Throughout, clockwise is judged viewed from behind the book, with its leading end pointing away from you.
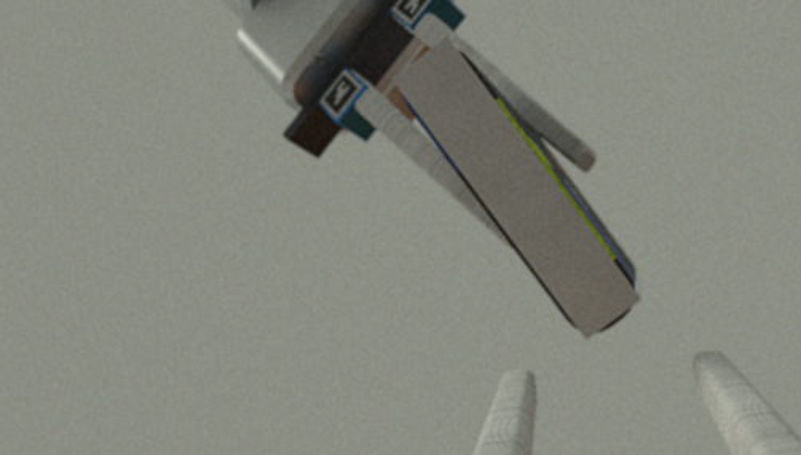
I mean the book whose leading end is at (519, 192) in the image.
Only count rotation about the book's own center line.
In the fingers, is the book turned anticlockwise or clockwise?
Anticlockwise
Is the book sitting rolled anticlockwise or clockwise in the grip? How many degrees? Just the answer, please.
Anticlockwise, 14 degrees
